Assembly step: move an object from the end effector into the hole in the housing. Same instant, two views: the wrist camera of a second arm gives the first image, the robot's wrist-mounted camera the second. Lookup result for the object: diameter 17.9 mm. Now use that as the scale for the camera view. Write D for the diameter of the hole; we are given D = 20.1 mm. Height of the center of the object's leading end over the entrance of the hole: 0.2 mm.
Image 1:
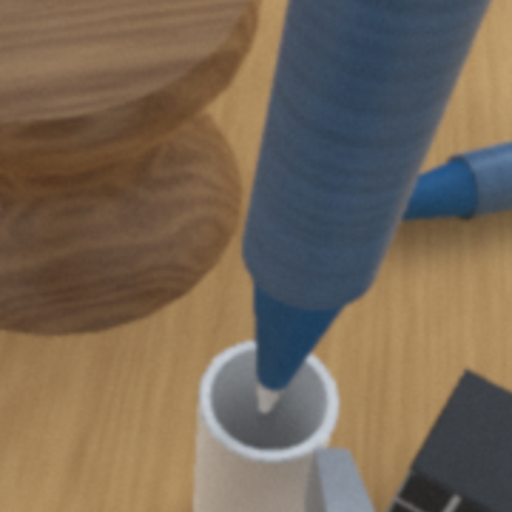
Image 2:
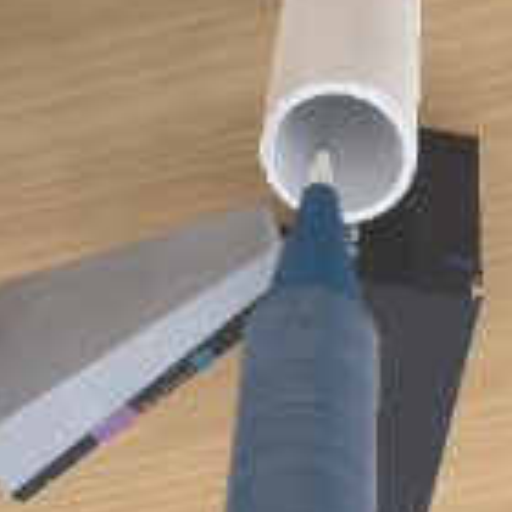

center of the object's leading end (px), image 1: (264, 407)
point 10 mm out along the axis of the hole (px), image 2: (334, 191)
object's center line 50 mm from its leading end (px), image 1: (321, 216)
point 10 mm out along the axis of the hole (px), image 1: (274, 367)
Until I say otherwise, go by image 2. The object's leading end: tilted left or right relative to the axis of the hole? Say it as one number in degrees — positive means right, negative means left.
-1
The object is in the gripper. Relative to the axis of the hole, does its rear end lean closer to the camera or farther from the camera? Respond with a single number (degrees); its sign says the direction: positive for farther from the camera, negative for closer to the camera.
+3
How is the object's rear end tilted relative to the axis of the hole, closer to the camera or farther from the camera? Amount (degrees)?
farther, 3°
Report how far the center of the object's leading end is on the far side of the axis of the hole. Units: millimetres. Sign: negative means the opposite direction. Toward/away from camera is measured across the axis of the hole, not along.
0
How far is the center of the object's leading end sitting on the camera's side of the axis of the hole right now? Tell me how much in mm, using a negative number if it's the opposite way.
0
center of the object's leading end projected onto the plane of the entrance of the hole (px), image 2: (322, 155)
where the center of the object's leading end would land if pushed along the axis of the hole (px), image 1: (264, 408)
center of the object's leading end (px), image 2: (322, 156)
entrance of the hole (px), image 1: (268, 397)
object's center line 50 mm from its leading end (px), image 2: (308, 377)
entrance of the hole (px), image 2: (337, 155)
